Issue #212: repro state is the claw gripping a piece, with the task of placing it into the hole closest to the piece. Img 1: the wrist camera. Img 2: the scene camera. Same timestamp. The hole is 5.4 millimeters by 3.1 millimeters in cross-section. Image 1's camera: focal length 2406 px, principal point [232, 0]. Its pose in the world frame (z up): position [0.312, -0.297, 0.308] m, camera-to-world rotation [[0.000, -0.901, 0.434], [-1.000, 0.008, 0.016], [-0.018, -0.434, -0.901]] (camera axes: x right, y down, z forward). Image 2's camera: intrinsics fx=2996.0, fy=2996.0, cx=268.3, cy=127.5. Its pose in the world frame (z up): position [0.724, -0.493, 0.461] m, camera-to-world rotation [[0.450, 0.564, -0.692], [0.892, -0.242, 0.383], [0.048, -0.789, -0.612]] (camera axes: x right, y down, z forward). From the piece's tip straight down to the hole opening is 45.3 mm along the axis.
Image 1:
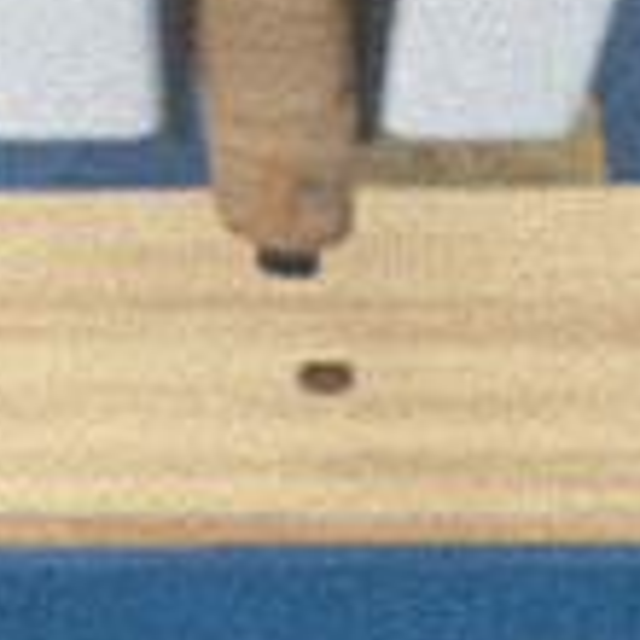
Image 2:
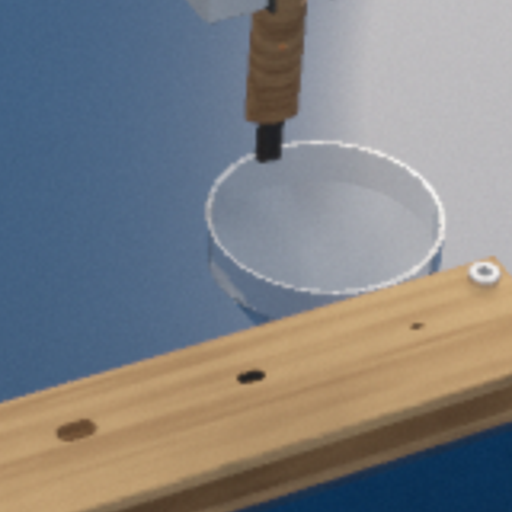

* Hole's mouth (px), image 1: [325, 377]
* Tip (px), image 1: [288, 263]
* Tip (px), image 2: [268, 157]
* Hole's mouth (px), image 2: [251, 377]
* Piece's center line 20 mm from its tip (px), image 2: [275, 63]
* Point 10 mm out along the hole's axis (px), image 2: [253, 335]
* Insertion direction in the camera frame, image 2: [-0.05, 0.79, 0.61]
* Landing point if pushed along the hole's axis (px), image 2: [255, 354]
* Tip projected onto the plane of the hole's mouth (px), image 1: [287, 433]

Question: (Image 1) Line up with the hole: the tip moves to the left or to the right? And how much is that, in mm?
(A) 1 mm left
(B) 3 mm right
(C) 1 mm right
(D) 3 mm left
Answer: B

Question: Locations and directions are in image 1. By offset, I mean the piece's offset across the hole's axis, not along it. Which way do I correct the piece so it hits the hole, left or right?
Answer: right

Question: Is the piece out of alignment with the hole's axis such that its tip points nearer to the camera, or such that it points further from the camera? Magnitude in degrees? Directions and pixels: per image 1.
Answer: 1 degree further

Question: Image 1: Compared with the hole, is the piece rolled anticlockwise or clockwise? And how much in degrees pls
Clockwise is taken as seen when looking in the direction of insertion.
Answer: 8 degrees clockwise

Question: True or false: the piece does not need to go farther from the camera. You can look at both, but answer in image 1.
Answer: False

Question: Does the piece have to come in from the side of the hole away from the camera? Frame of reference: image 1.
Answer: No
